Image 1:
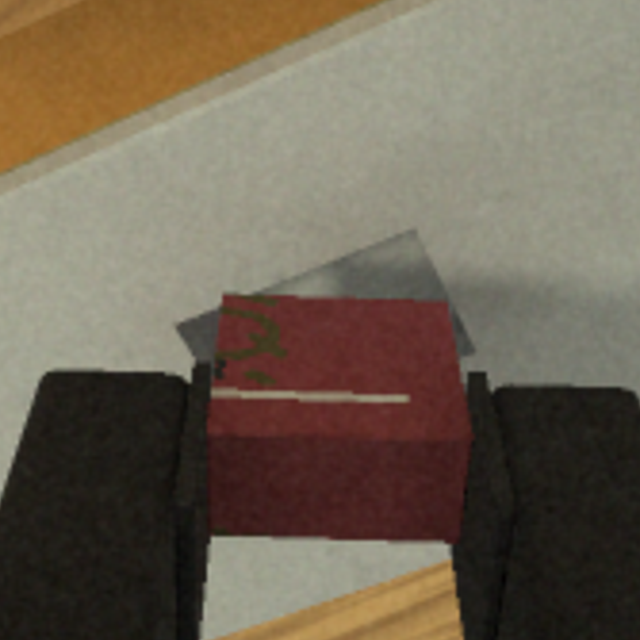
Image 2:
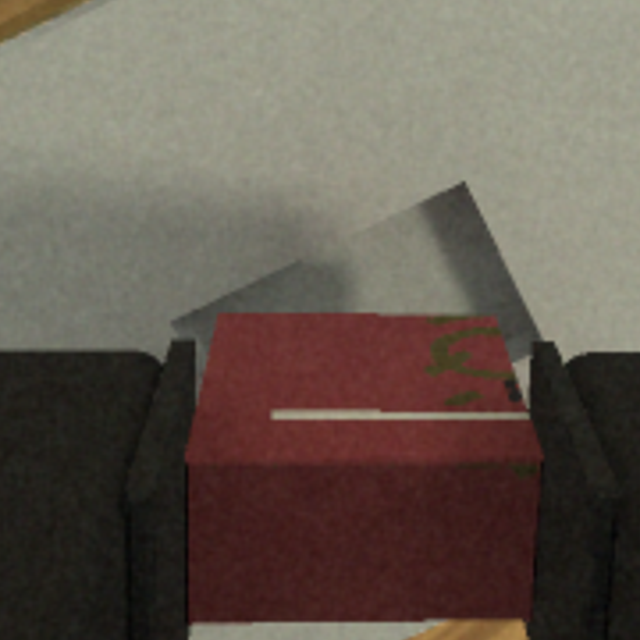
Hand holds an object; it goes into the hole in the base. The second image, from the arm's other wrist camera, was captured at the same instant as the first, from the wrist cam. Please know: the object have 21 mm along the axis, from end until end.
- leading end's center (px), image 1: [332, 344]
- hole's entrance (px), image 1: [326, 339]
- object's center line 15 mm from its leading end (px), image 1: [335, 441]
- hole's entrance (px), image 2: [360, 334]
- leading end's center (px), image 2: [355, 378]
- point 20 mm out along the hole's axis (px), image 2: [368, 468]
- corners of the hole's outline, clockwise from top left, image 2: [169, 322], [464, 180], [546, 347], [261, 481]
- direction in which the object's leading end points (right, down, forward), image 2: [-0.05, -0.21, 0.98]
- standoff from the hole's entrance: 3.8 mm
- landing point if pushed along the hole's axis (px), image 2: [354, 356]
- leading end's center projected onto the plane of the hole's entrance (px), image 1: [331, 323]

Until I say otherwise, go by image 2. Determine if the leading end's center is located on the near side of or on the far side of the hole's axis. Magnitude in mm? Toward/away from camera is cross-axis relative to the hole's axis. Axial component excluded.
2.0 mm to the far side

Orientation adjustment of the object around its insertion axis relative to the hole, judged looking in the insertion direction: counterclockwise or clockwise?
counterclockwise

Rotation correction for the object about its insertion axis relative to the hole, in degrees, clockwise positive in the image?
-28
